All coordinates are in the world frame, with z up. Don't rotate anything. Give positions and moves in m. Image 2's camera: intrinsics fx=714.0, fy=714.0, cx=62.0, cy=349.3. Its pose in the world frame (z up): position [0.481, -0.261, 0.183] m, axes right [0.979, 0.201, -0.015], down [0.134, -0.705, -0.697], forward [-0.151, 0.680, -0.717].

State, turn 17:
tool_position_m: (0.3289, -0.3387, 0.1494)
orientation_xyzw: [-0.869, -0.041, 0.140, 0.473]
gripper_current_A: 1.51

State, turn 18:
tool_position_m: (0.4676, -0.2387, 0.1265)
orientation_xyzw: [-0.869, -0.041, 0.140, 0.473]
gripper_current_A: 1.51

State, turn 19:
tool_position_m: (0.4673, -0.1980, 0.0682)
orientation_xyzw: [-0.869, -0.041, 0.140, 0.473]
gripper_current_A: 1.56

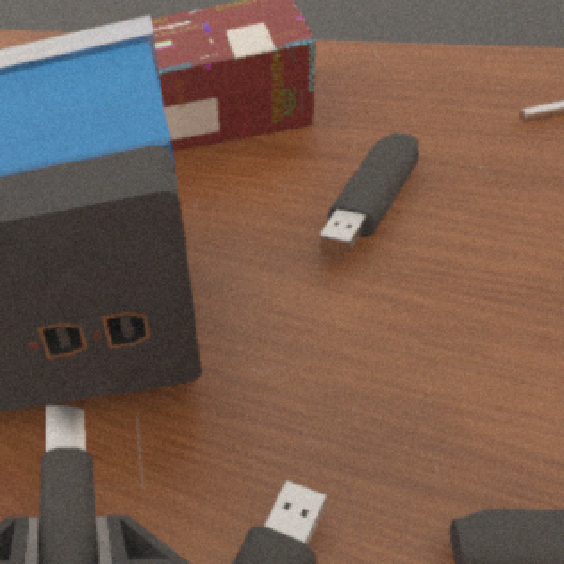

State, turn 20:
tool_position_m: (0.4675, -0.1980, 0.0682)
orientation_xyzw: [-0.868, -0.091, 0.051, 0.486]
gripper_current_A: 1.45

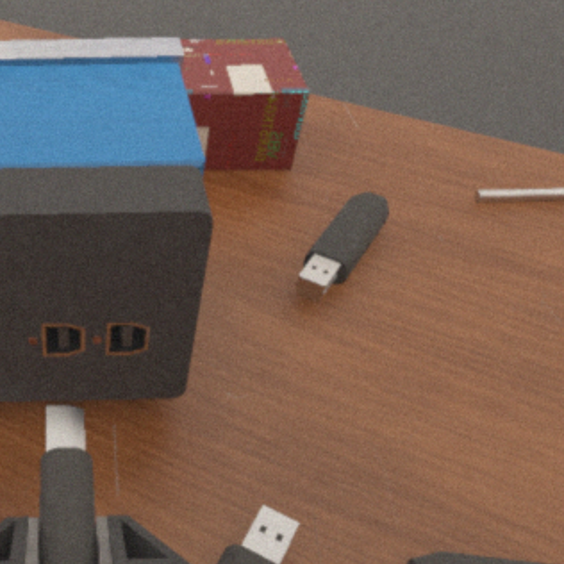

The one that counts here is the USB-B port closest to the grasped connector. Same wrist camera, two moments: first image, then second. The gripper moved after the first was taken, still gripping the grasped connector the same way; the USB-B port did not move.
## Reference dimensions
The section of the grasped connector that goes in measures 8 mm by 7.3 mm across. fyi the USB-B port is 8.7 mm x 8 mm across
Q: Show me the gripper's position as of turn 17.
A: (0.3289, -0.3387, 0.1494)

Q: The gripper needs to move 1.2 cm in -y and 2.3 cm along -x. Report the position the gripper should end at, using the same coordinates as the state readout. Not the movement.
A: (0.4445, -0.2100, 0.0682)

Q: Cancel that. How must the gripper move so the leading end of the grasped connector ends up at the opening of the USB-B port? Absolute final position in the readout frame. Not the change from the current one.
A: (0.4627, -0.1763, 0.0682)
